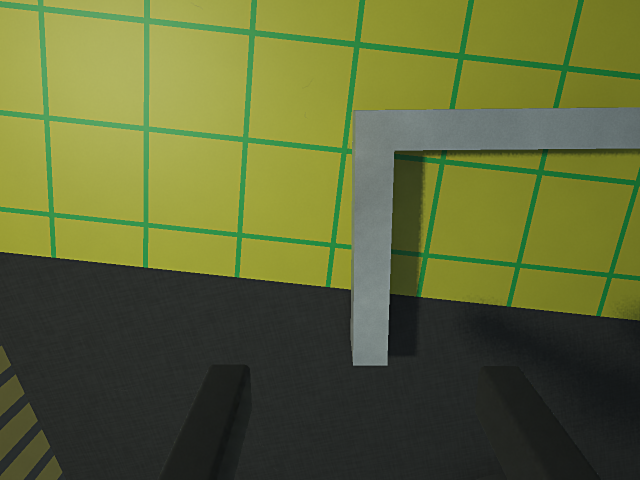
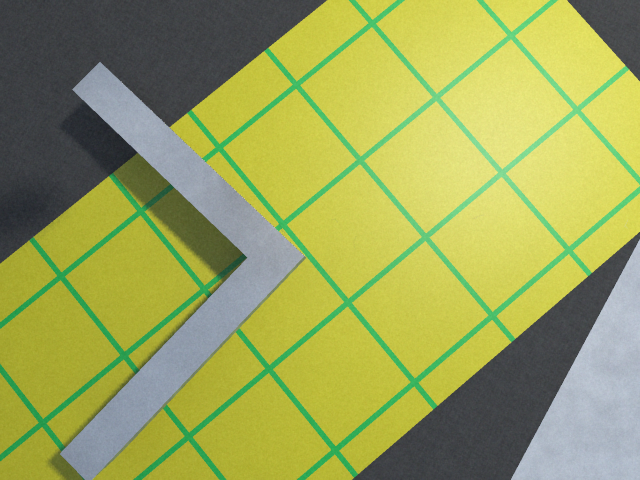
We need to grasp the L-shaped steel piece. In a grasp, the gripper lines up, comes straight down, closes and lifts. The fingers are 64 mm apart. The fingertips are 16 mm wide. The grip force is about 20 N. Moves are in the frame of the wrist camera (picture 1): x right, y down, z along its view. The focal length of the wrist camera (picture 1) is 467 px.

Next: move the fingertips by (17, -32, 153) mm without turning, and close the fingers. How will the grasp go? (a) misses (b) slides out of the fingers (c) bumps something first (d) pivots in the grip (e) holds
d

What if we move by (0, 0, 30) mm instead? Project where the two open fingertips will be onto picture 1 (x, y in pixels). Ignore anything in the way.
(264, 359) and (446, 360)
